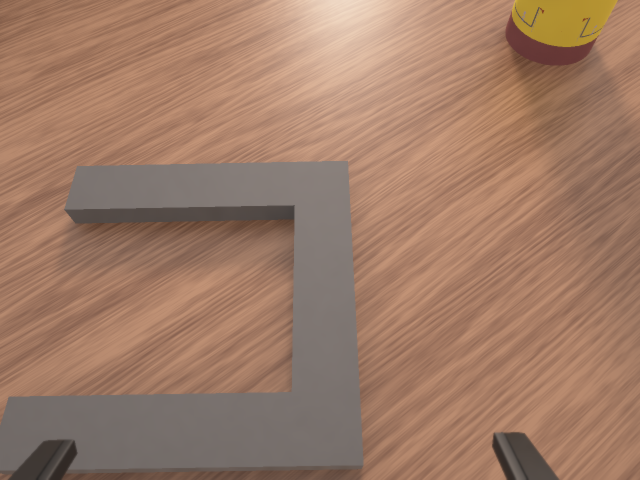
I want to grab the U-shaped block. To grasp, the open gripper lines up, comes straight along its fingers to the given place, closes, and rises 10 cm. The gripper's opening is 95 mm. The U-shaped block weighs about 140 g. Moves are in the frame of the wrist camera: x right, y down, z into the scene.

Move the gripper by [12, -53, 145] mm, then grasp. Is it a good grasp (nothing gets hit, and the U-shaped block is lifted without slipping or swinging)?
Yes

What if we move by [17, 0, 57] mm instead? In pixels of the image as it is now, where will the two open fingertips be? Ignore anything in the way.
[207, 377] and [484, 372]

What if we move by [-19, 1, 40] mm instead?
[78, 396] and [386, 390]

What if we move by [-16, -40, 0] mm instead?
[9, 269] and [424, 261]
